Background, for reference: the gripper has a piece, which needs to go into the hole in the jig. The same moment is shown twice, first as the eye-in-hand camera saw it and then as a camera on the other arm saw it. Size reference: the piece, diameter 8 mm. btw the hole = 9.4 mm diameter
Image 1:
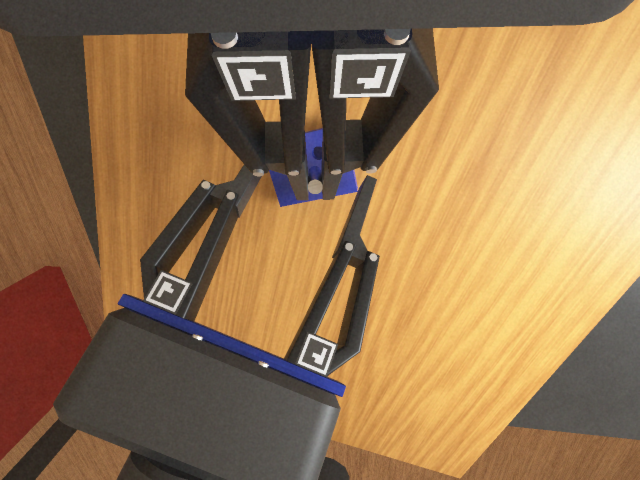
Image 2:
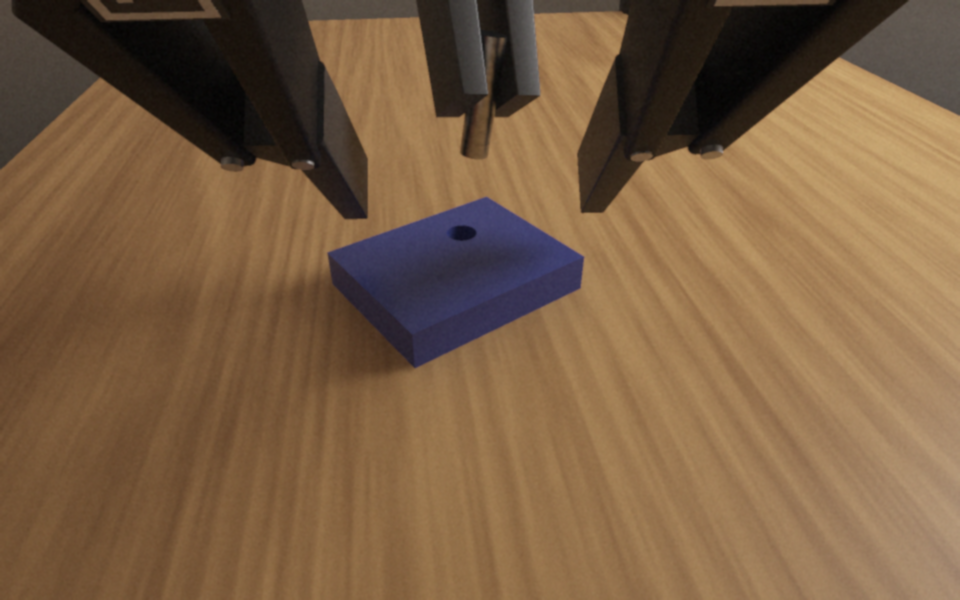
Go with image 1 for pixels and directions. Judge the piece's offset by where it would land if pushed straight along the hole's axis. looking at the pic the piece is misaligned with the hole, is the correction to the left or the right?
to the left

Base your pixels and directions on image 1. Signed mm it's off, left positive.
-1.6 mm

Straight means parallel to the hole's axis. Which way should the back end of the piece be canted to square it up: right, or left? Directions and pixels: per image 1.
It should be canted left.

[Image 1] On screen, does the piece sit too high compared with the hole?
No
